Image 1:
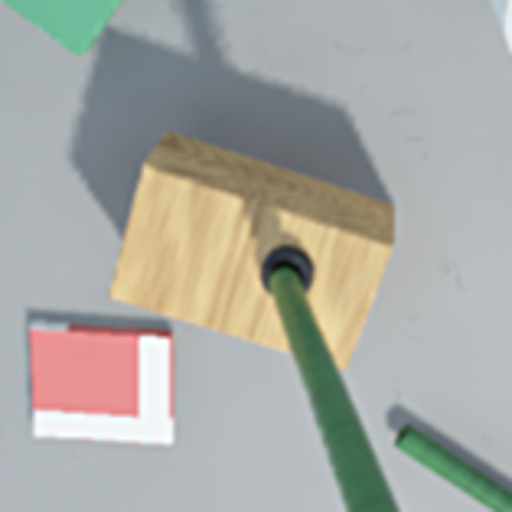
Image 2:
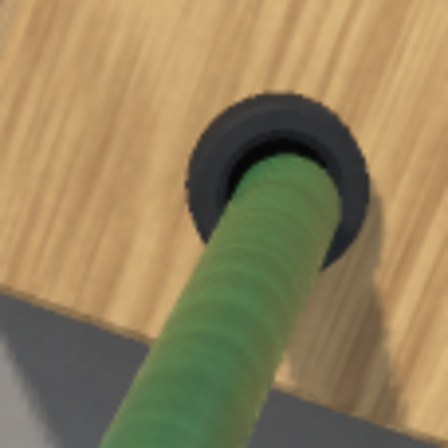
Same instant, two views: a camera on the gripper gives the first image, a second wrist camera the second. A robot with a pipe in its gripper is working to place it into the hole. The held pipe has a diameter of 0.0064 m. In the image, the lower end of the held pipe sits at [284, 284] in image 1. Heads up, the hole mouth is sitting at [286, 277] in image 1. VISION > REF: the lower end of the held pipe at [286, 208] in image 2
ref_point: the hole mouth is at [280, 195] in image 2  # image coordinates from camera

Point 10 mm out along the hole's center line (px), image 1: [281, 298]
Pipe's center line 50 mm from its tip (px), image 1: [325, 388]
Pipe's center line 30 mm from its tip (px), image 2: [209, 371]
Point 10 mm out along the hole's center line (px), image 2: [297, 229]
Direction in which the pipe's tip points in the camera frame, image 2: [0.22, -0.48, 0.85]
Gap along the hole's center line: 4 mm
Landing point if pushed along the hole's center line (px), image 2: [280, 196]
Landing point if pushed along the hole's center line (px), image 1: [286, 276]
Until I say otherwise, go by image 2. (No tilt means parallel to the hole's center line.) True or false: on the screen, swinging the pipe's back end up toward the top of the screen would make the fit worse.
False
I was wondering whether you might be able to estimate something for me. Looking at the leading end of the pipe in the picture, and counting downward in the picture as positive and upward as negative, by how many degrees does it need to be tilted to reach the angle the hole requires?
+5°
